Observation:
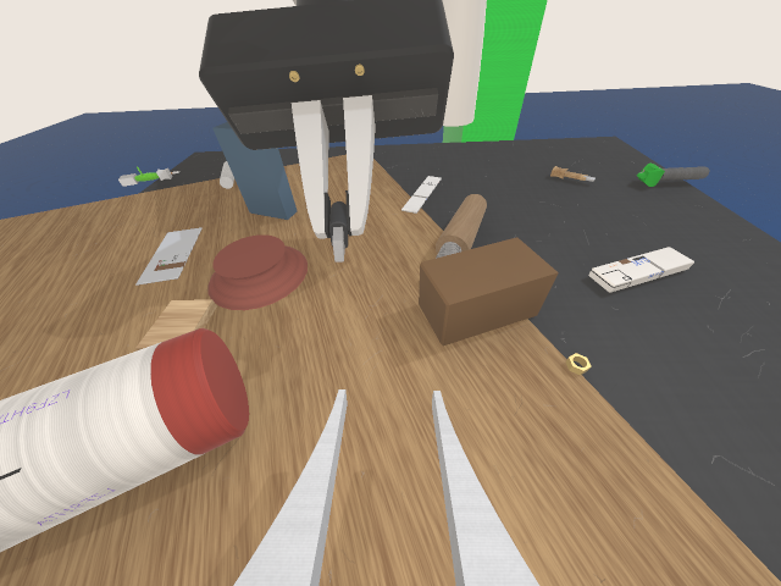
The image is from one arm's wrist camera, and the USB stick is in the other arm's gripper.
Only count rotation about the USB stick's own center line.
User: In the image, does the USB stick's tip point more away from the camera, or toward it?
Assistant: Toward
